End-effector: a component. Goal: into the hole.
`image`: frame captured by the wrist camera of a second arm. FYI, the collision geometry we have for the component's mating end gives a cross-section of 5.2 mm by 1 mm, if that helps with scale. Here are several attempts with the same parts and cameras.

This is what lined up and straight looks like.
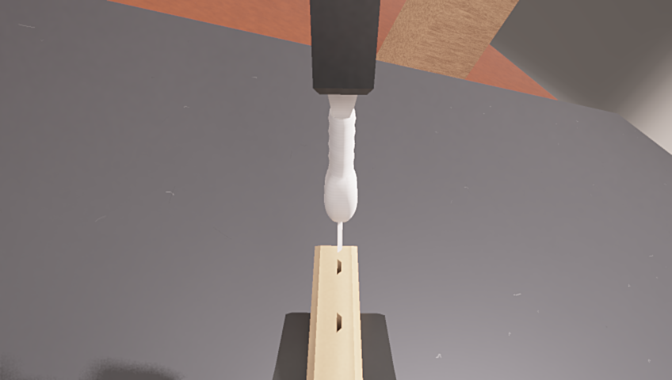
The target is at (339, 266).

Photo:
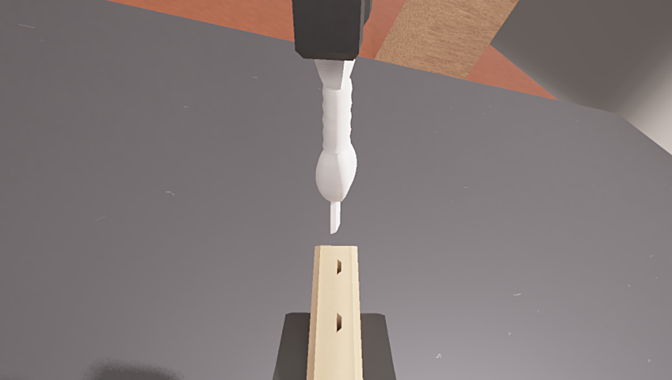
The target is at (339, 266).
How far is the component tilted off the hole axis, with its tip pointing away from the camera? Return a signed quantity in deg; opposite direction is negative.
0

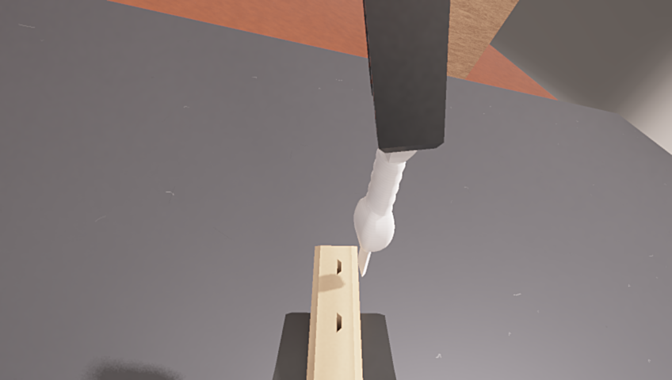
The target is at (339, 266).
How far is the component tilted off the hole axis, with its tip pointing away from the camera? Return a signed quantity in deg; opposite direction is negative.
7

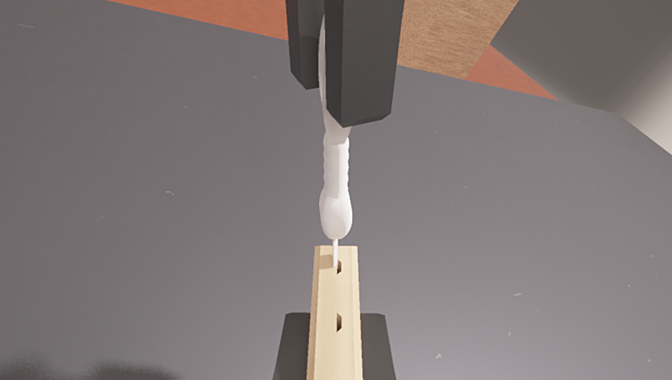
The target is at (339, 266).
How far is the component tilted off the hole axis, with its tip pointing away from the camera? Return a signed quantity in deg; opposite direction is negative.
0

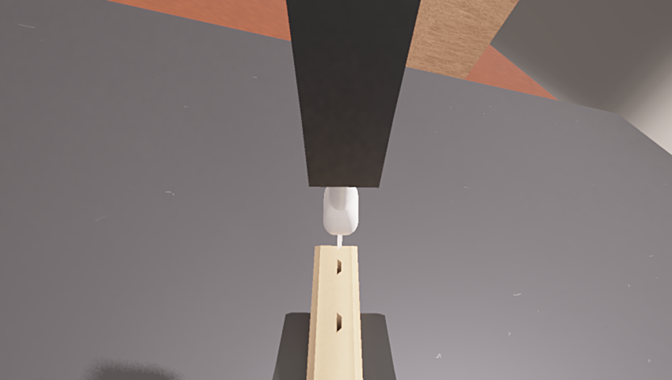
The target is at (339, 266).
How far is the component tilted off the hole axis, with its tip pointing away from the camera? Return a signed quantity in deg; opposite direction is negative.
24

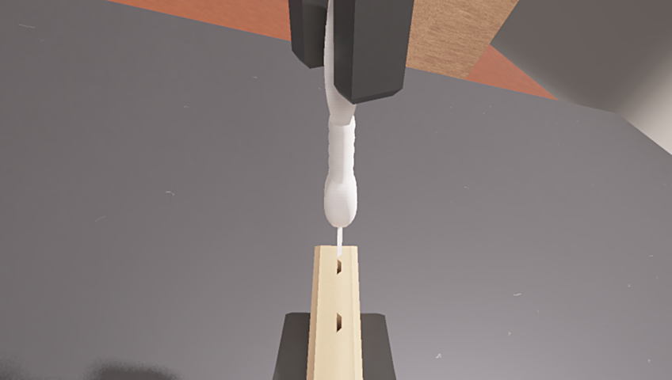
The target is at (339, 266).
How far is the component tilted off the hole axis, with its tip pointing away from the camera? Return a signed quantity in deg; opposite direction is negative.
0
